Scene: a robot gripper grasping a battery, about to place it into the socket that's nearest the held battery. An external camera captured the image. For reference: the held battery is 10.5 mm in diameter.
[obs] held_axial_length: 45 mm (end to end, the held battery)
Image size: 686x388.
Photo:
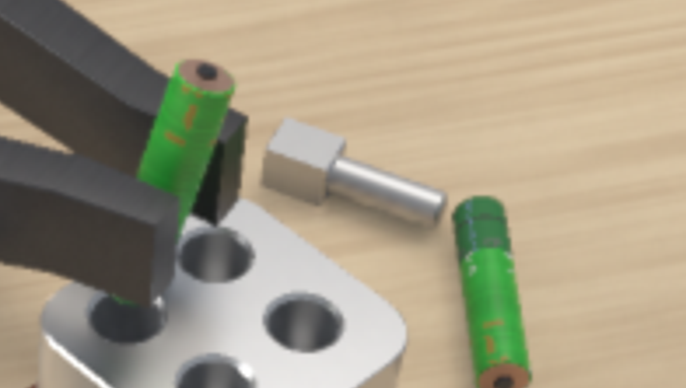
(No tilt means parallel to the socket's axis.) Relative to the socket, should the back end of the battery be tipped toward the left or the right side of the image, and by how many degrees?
Toward the left side, 12 degrees
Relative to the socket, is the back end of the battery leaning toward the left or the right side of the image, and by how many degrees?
Toward the right side, 12 degrees
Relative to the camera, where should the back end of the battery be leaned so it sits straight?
Toward the camera
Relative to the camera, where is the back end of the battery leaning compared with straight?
Away from the camera
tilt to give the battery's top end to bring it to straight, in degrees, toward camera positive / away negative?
+12°
